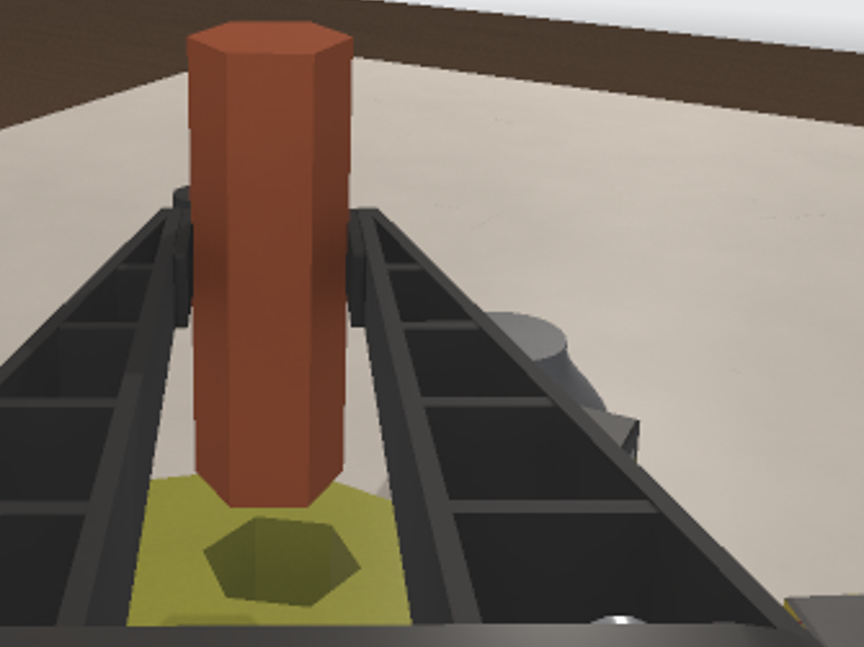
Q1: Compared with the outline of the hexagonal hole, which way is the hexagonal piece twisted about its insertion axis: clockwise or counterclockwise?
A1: It's twisted counterclockwise.

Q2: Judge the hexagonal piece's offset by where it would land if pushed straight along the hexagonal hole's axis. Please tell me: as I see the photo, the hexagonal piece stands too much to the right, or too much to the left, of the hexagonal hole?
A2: Too much to the left

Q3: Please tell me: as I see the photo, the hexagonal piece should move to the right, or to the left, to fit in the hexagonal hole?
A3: To the right

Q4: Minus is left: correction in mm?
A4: 1.5 mm
